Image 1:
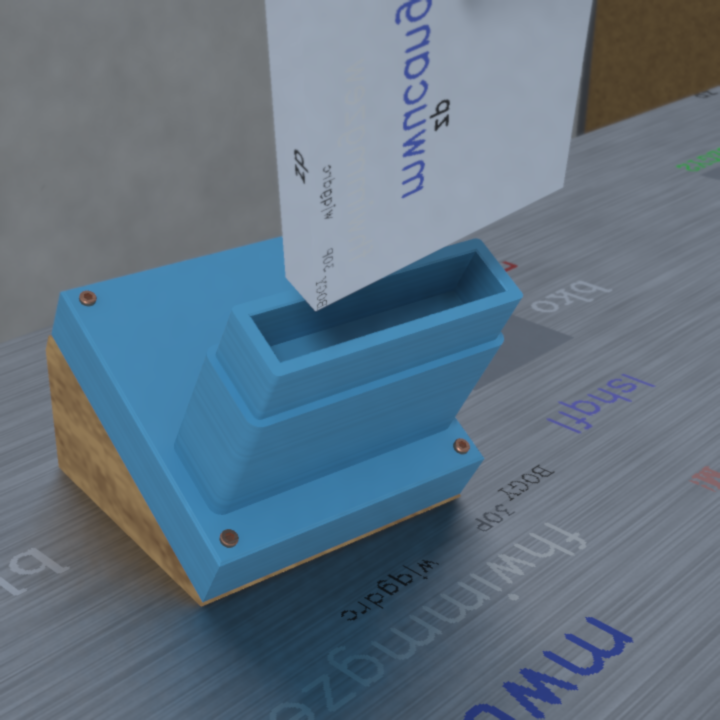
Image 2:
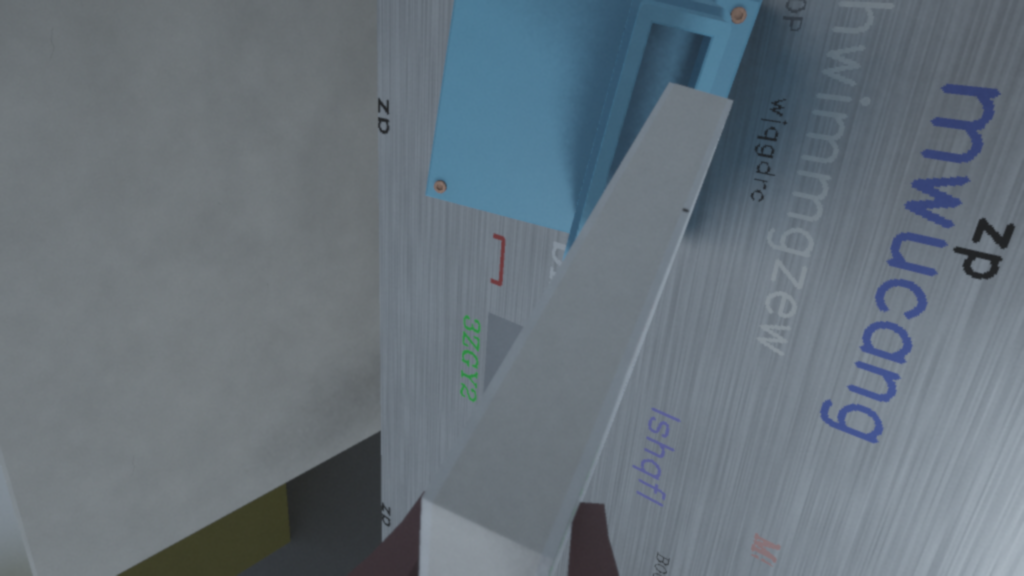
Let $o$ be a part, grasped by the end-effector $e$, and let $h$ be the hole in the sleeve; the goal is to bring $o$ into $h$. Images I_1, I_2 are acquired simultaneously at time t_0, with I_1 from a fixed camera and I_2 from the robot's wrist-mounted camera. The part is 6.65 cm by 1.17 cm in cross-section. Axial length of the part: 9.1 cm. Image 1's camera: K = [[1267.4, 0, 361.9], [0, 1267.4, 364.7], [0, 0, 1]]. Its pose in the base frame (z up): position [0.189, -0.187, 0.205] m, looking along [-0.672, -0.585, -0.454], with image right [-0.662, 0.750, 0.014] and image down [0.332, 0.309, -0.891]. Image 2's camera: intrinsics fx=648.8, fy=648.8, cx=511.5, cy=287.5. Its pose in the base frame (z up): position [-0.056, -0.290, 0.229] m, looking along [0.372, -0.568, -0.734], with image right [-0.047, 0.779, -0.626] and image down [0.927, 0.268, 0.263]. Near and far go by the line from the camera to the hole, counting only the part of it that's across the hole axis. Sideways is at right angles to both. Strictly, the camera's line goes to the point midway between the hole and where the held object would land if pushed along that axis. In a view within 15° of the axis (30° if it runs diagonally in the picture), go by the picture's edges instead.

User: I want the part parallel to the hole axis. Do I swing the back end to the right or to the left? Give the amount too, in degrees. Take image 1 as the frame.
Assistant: 17° right

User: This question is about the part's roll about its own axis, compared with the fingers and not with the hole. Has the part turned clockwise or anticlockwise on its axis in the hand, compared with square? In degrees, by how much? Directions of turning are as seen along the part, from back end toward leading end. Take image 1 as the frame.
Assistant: 10° clockwise

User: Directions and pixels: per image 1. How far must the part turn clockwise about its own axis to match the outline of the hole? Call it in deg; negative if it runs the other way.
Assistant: 1

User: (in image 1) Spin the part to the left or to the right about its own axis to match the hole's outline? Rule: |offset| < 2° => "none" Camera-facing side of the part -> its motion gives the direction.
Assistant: none

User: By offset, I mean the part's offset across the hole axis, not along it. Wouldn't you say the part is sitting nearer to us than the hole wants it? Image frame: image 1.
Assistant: Yes

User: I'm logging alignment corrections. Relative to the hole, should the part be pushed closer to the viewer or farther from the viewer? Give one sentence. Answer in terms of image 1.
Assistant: It should be pushed farther from the viewer.
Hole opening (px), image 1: [385, 301]
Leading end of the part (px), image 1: [428, 231]
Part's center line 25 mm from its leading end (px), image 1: [433, 143]
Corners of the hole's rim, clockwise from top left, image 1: [250, 315], [476, 250], [506, 289], [280, 361]
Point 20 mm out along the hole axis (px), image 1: [413, 246]
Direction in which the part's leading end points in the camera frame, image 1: [0.00, 0.64, 0.77]
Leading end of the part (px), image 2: [652, 236]
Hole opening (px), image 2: [637, 171]
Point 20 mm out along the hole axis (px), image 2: [637, 197]
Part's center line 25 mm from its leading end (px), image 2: [620, 308]
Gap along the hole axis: 31.2 mm
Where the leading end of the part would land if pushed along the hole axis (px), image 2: [651, 190]
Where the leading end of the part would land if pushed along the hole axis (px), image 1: [383, 319]
